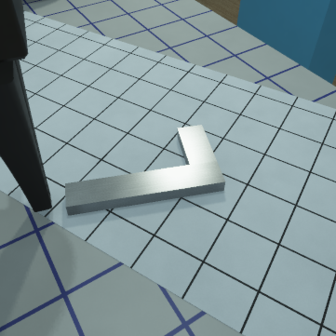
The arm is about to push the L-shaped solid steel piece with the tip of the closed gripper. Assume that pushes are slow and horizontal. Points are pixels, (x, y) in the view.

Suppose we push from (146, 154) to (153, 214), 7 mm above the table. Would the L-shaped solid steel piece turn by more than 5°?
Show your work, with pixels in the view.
In the view, it goes mostly down.
The center of mass is at (160, 175).
The push's line passes left of the center of mass.
Pushing down, left of the center of mass, turns it counterclockwise.
Answer: Yes
